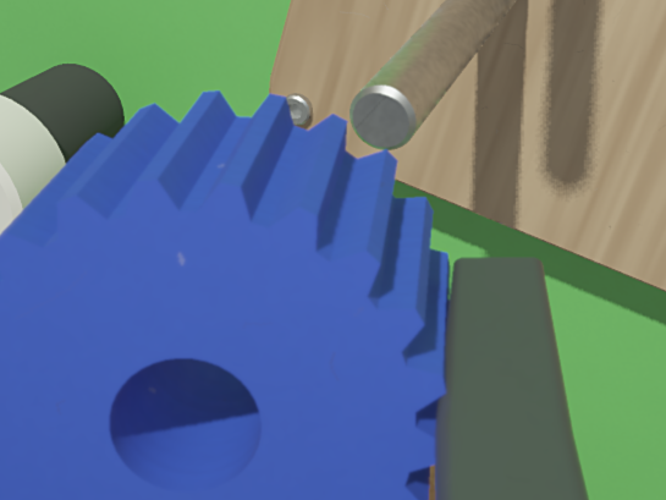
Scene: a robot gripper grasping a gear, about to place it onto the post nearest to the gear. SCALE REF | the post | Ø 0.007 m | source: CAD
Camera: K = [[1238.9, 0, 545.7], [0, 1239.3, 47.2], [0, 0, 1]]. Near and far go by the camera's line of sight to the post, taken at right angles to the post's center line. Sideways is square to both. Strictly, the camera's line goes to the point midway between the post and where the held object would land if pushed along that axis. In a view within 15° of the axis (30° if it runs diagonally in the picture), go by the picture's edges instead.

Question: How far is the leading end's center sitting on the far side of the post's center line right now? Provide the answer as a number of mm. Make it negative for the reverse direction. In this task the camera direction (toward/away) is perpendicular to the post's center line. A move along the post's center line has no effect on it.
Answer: 0.1

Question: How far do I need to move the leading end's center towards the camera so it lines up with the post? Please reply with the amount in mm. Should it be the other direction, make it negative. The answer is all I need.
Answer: 0.1

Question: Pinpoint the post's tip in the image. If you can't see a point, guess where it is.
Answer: (380, 120)

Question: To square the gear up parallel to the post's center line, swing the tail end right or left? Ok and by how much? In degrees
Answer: 8° left

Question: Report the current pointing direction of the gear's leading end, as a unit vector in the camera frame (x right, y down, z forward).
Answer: [-0.06, -0.24, 0.97]

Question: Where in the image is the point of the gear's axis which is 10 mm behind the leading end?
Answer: (213, 358)

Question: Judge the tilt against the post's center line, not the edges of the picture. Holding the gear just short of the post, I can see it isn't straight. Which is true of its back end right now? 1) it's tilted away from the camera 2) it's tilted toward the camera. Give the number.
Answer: 2

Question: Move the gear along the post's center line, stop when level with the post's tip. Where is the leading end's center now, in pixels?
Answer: (382, 123)

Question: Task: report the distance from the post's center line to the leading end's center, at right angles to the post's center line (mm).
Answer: 0.4
